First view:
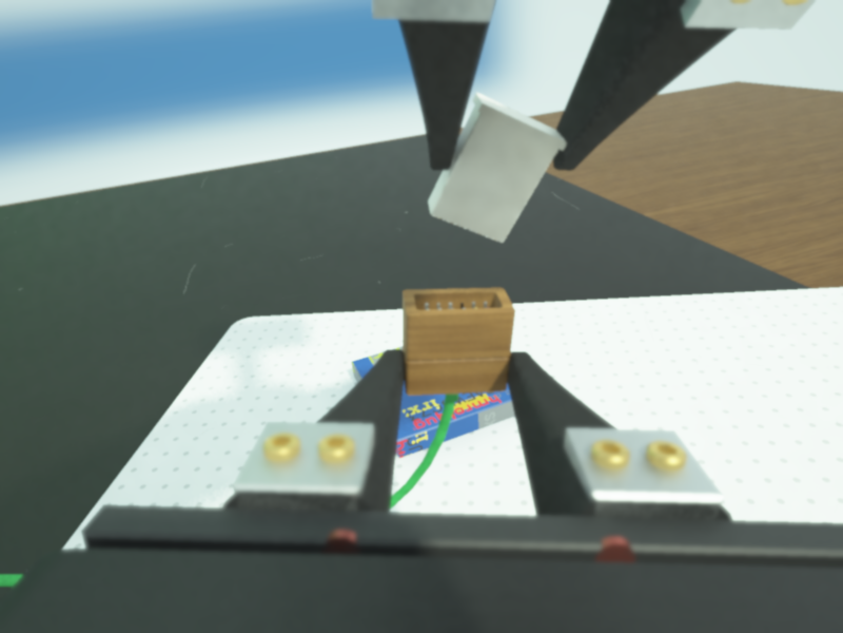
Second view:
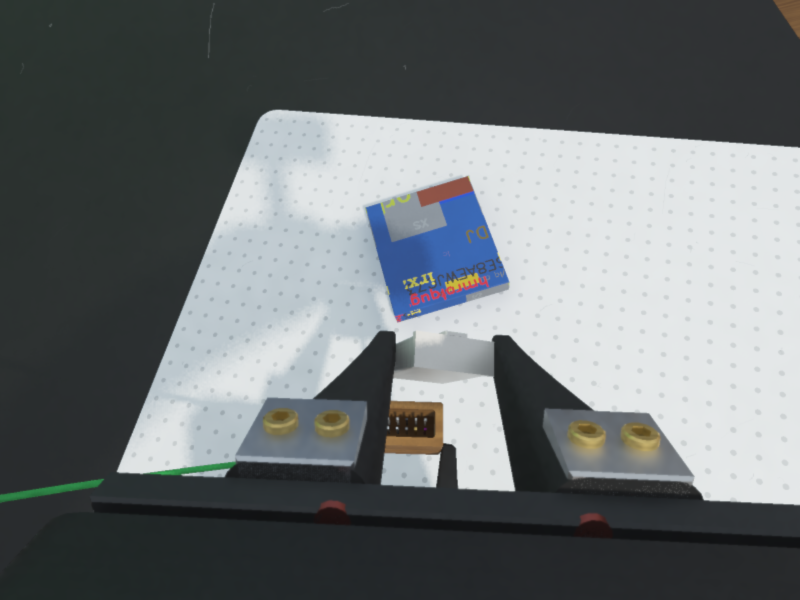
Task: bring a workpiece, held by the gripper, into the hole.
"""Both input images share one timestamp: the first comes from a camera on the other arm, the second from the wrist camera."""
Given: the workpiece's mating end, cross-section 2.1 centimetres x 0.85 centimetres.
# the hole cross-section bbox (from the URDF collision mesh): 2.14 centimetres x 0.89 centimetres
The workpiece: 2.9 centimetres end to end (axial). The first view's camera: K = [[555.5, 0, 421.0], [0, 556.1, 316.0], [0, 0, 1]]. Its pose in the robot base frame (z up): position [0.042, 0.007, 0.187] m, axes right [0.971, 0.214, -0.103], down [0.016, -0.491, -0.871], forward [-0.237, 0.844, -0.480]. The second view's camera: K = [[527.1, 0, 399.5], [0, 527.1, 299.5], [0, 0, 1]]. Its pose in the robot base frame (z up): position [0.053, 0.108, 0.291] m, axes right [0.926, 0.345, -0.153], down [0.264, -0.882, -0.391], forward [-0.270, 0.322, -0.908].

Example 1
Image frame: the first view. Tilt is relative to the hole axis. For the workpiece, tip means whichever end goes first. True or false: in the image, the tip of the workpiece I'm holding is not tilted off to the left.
False
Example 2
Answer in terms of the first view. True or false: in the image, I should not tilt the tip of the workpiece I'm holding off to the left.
True
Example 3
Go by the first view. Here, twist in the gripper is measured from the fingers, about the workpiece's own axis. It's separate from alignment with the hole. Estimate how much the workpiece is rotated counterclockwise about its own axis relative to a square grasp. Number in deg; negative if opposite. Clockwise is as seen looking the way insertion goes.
-2
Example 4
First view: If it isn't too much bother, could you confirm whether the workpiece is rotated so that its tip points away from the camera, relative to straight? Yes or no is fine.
Yes
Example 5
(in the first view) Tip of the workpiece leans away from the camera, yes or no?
Yes
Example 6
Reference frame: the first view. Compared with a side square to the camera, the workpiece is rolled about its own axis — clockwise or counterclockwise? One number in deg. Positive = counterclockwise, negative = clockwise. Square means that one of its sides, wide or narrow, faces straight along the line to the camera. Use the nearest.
19
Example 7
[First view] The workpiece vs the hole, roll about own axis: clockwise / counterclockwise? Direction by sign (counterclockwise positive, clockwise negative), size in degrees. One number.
-1
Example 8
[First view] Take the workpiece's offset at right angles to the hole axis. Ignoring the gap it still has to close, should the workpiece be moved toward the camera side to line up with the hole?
Yes
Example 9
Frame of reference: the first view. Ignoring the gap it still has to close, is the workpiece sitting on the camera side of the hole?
No
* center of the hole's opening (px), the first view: (457, 300)
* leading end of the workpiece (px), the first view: (465, 222)
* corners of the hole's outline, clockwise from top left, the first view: (413, 293), (495, 291), (503, 307), (416, 310)
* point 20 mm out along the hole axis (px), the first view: (462, 223)
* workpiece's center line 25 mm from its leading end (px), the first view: (513, 133)
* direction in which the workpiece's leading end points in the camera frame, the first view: [-0.41, 0.75, 0.51]
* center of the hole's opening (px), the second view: (401, 422)
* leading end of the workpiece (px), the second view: (413, 366)
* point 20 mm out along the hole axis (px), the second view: (400, 410)
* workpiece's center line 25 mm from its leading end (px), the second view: (449, 355)
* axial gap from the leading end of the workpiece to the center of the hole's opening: 15 mm
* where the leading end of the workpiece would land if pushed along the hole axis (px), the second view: (413, 379)
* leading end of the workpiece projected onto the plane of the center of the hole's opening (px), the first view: (461, 276)
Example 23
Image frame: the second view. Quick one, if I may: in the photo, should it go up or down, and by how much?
Down, 14 mm
